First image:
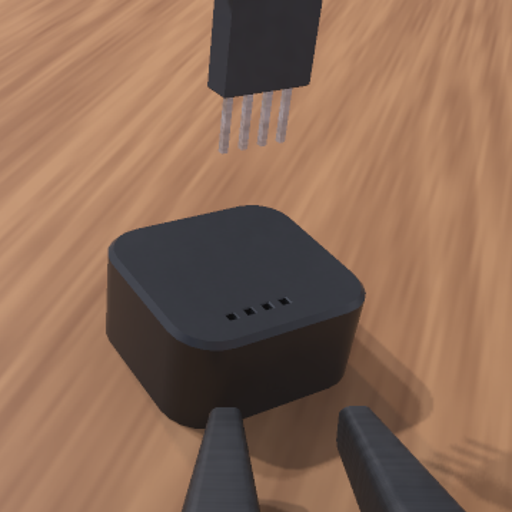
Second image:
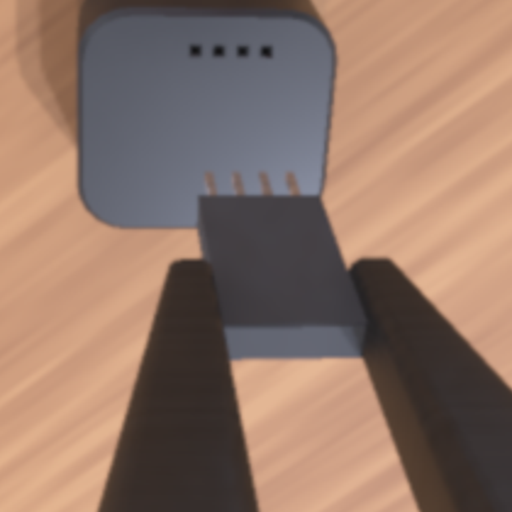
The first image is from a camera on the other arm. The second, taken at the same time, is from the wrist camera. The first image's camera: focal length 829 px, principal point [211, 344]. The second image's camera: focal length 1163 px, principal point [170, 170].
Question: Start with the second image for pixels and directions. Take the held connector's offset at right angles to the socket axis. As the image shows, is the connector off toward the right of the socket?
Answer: No
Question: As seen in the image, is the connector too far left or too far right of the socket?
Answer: Too far left
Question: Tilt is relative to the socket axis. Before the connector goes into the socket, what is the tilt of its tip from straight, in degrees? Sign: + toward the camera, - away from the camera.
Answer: +2.5°
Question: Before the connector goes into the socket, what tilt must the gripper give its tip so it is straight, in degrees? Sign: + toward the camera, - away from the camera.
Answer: -2.5°
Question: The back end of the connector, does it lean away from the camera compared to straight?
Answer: Yes
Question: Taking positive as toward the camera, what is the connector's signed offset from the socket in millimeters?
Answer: -7.8 mm
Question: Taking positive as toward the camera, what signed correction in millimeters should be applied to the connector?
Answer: +7.8 mm
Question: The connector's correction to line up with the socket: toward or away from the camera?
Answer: Toward
